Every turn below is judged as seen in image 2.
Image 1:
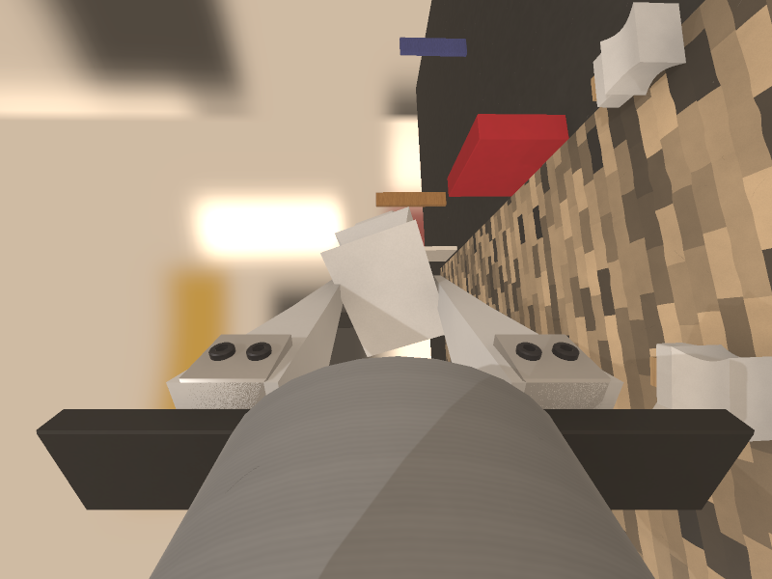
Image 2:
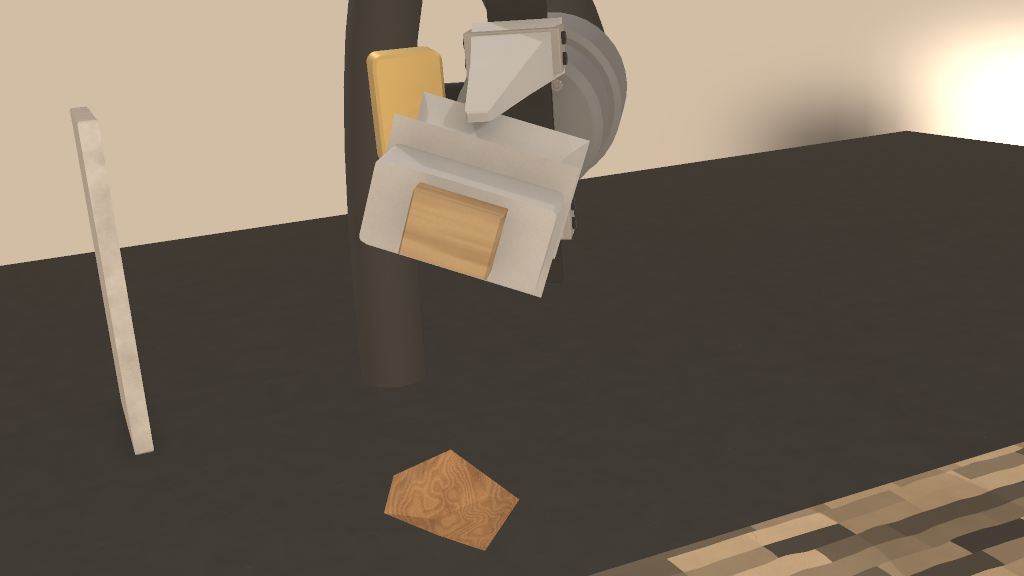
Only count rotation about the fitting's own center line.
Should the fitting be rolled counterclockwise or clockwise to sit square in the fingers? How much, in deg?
19° counterclockwise
